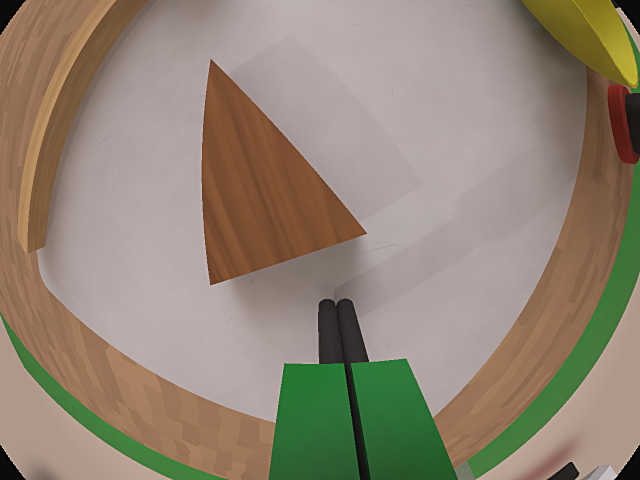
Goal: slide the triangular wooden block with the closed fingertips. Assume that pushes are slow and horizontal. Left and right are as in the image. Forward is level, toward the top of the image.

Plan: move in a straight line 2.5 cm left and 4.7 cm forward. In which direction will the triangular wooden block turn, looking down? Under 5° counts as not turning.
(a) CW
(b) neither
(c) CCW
b
